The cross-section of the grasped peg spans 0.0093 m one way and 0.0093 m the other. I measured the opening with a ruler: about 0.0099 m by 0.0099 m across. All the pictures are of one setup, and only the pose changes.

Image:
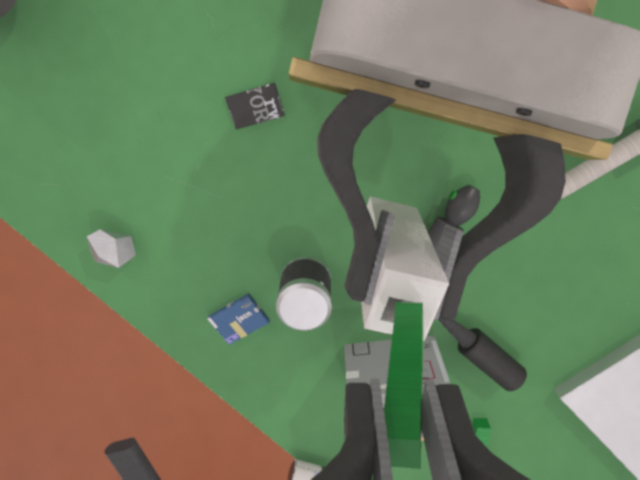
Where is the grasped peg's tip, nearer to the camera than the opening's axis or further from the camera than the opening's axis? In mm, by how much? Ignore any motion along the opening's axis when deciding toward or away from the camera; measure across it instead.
Further, 1.1 mm
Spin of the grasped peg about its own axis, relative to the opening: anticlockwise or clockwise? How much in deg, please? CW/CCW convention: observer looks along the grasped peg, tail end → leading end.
Anticlockwise, 21°
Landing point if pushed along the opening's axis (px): (409, 311)
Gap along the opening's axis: 1.1 mm

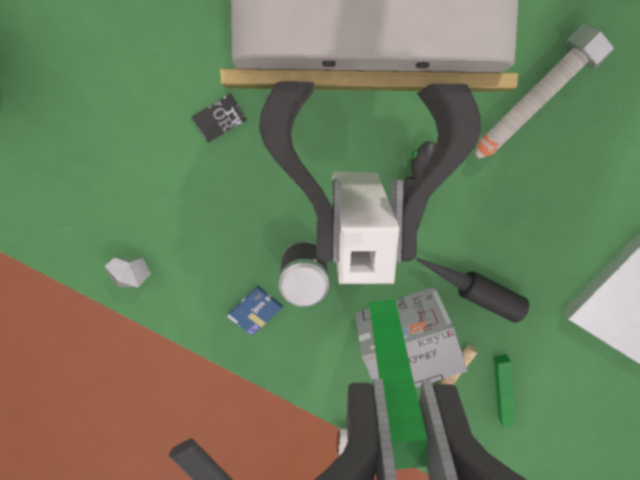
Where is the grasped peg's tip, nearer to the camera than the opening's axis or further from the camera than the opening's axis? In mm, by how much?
Further, 4.2 mm
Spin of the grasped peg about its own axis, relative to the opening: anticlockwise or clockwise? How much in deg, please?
Anticlockwise, 9°
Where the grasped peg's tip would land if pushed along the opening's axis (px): (373, 269)
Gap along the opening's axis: 30.1 mm

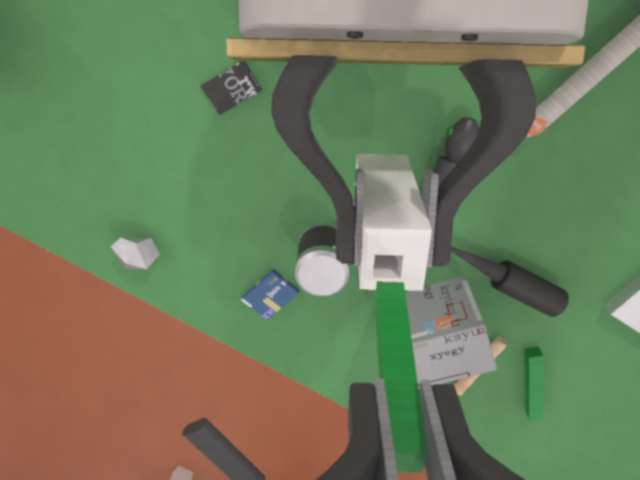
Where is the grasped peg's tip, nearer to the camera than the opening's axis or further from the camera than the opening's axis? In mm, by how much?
Further, 4.6 mm
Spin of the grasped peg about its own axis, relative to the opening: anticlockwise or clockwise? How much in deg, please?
0°
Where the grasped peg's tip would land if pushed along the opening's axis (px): (386, 278)
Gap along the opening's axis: 7.9 mm

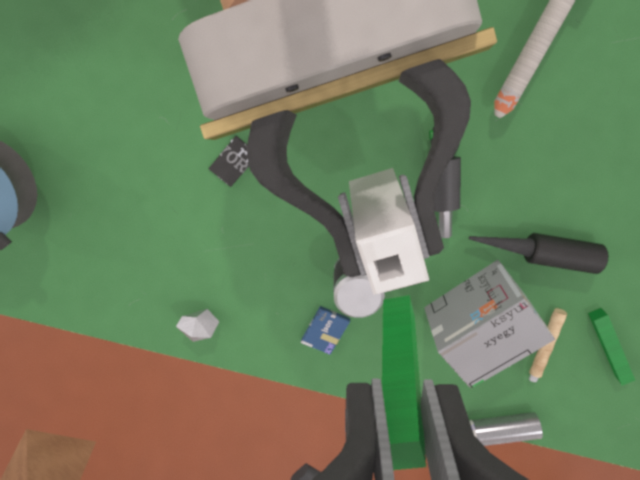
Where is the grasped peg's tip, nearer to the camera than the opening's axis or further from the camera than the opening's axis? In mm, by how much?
Further, 2.6 mm
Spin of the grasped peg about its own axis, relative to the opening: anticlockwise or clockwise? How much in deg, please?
Clockwise, 2°
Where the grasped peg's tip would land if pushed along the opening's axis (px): (391, 273)
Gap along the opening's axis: 23.8 mm

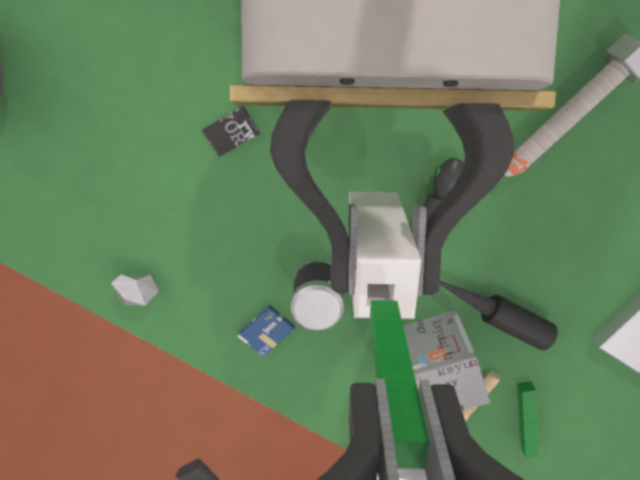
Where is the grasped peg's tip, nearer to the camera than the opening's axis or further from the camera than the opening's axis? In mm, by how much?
0.0 mm
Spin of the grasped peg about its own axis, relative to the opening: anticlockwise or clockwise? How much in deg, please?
0°
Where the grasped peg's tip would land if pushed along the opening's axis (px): (380, 295)
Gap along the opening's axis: 10.0 mm

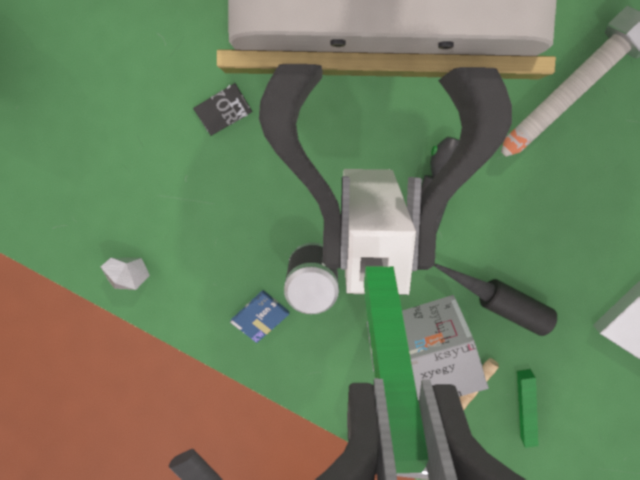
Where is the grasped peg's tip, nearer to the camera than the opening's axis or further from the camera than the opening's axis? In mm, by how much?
Nearer, 4.1 mm
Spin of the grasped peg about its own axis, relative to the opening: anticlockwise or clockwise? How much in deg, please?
0°
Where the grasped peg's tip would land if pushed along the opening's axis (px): (375, 259)
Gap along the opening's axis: 11.2 mm

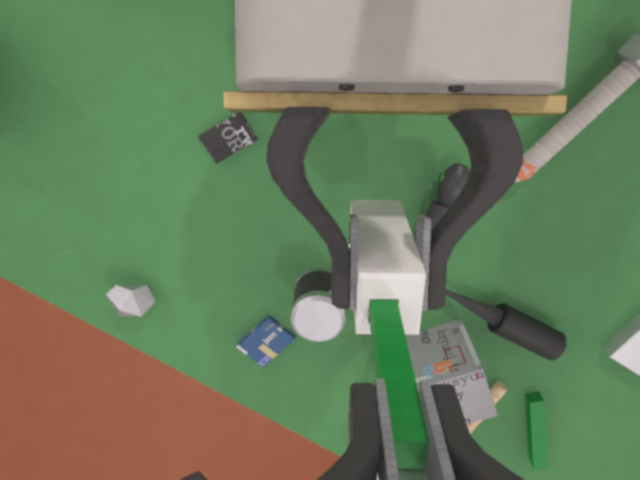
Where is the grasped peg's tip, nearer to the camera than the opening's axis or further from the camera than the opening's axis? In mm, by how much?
Nearer, 0.2 mm
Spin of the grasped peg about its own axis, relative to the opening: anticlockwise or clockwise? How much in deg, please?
0°
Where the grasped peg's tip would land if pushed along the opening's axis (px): (383, 310)
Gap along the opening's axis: 0.2 mm

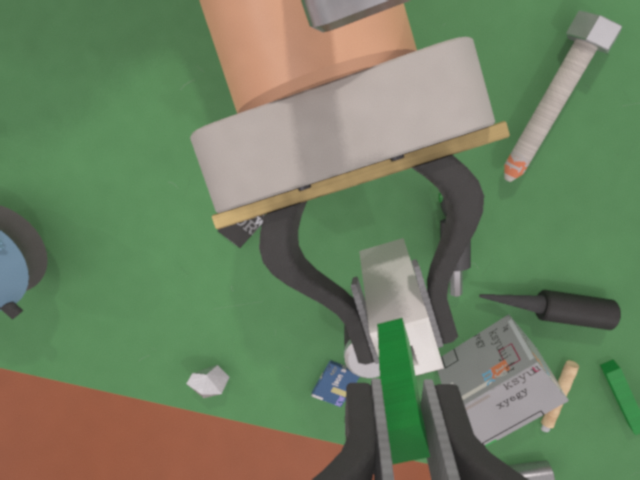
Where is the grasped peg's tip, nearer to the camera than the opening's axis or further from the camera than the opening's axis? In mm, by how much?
Nearer, 19.7 mm
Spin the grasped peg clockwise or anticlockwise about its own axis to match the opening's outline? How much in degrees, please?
Anticlockwise, 1°
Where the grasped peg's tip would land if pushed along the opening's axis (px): (390, 318)
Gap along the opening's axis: 8.4 mm
